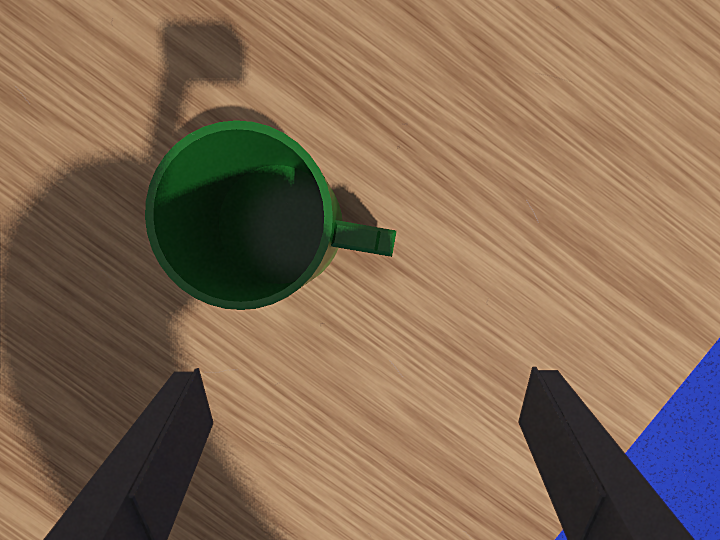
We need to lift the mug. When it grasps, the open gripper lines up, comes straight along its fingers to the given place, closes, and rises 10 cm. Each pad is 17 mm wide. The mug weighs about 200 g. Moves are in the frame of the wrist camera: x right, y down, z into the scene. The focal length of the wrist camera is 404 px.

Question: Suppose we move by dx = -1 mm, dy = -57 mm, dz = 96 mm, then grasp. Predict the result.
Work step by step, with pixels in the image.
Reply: Open fingertips: [284, 208] and [438, 207]
Their height above the table: 58 mm
Way in: clear.
The fingers overlap it by 28 mm from their tips.
Width at the pads: 33 mm
Once gripped, the pads press on it about 10° from head-on.
Weight: about 200 g
Center of mass: [276, 224]
The pads can hold that.
Answer: It's held firmly, and lifts cleanly.

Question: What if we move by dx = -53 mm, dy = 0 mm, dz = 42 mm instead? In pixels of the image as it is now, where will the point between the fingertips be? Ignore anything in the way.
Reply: [203, 356]

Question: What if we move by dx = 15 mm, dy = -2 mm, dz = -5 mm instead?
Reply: [433, 394]

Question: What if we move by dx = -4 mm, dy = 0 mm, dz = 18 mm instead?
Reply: [350, 374]

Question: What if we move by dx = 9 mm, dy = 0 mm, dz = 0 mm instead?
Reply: [403, 395]

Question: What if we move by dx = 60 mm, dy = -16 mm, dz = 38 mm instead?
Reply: [551, 308]

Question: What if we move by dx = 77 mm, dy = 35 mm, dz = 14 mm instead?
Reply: [659, 514]
